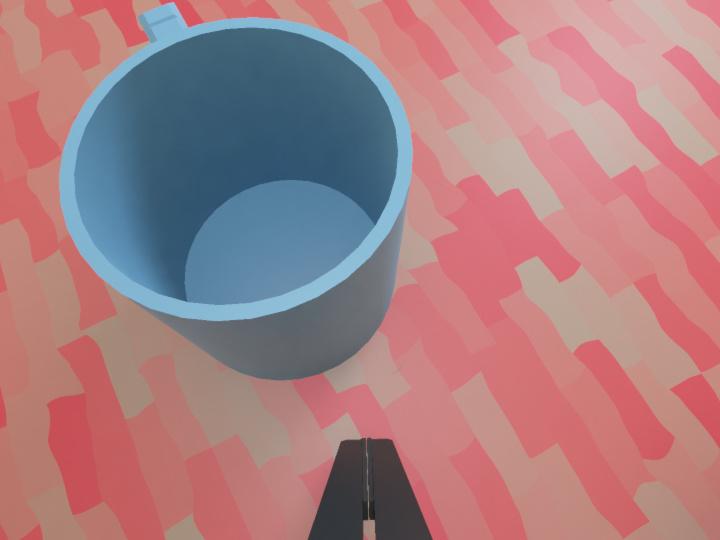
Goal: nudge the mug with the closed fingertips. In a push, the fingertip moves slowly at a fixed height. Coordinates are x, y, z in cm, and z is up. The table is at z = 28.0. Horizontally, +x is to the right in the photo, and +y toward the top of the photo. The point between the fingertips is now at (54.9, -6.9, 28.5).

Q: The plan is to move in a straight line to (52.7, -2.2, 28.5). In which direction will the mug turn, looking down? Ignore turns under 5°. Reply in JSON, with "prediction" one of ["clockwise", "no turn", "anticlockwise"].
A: {"prediction": "no turn"}

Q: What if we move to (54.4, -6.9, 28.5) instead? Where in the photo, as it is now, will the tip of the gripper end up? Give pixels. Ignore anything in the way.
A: (350, 446)
